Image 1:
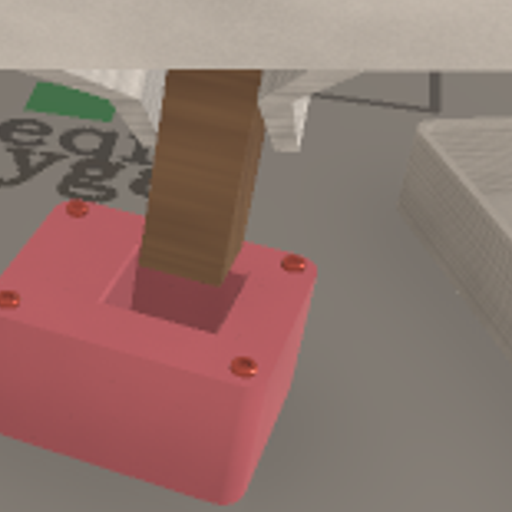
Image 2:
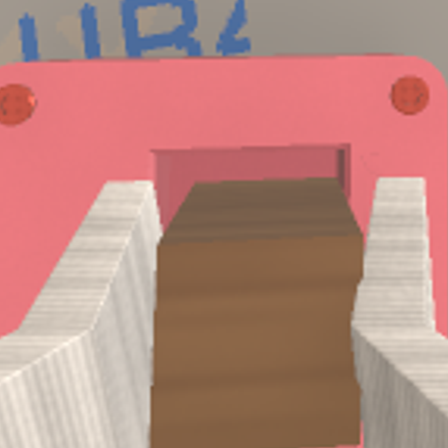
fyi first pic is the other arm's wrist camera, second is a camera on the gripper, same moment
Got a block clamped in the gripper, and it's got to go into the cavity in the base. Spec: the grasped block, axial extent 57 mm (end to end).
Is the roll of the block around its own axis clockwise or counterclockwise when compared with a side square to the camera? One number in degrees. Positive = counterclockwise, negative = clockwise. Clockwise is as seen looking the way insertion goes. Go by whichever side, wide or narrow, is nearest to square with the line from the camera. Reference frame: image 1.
-12

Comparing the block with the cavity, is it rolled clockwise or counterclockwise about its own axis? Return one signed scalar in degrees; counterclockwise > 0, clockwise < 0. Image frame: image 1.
0

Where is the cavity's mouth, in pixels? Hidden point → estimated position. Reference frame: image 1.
(175, 286)

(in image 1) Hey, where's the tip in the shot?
(191, 256)

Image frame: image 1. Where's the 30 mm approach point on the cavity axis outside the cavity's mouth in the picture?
(194, 168)

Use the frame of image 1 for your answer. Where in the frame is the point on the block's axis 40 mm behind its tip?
(219, 88)

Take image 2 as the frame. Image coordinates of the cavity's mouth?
(248, 248)

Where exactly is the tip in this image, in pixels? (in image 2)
(264, 251)

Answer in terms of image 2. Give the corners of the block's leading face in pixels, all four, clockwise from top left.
(194, 182), (336, 176), (333, 319), (189, 328)

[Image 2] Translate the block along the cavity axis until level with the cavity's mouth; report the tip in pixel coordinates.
(265, 241)

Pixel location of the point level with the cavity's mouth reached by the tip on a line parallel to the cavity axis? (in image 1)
(185, 287)

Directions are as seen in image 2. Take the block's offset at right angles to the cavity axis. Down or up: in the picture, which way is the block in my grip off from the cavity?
up

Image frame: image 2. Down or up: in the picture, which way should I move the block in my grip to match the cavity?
down
